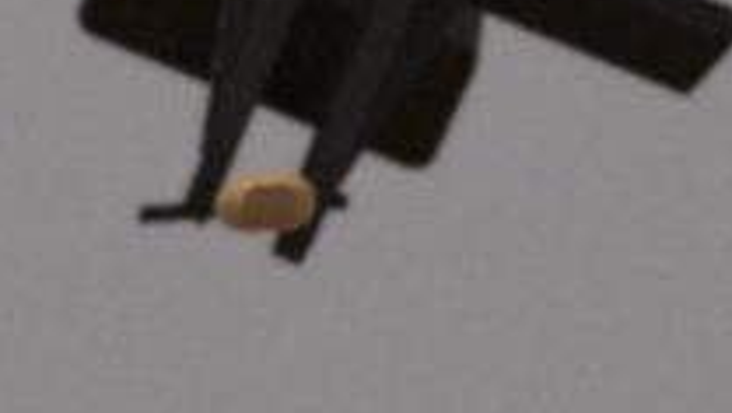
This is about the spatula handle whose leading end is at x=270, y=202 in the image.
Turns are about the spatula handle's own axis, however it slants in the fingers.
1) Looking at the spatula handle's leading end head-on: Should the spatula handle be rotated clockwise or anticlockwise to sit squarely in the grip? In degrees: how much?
Clockwise, 26.2°
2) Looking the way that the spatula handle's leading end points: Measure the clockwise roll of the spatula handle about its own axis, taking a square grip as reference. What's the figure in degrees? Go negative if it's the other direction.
26.2
